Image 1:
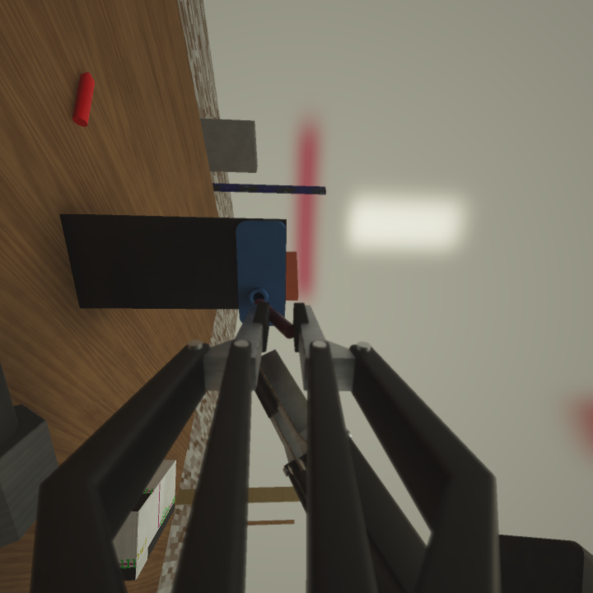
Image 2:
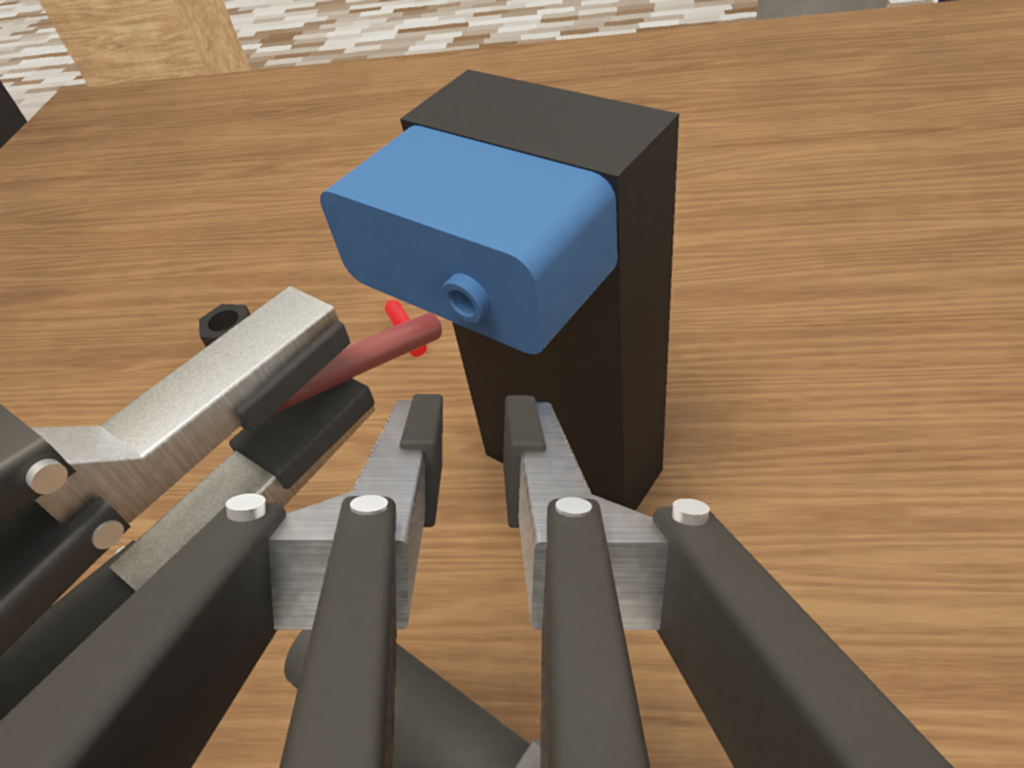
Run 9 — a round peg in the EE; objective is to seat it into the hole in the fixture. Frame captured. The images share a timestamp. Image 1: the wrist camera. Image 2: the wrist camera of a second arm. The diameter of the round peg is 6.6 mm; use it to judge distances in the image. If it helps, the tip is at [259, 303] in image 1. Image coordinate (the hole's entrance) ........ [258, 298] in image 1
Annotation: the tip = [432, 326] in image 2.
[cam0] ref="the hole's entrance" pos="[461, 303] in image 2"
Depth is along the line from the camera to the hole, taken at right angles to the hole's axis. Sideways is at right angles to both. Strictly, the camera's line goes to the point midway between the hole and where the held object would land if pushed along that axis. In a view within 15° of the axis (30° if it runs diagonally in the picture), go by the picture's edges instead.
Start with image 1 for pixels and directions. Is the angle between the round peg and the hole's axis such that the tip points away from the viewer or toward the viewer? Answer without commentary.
away
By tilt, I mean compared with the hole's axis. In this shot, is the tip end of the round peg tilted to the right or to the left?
It's tilted to the left.
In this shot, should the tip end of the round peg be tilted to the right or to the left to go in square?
It should be tilted to the right.
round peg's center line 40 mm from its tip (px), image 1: [283, 325]
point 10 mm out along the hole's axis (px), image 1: [256, 302]
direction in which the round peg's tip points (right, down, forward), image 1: [-0.41, -0.24, 0.88]
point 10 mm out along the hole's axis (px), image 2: [435, 328]
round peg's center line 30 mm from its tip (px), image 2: [331, 369]
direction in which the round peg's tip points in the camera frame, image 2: [0.61, -0.35, 0.71]
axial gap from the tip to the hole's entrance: 10.7 mm
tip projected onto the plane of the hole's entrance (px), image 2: [460, 298]
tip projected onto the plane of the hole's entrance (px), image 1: [260, 298]
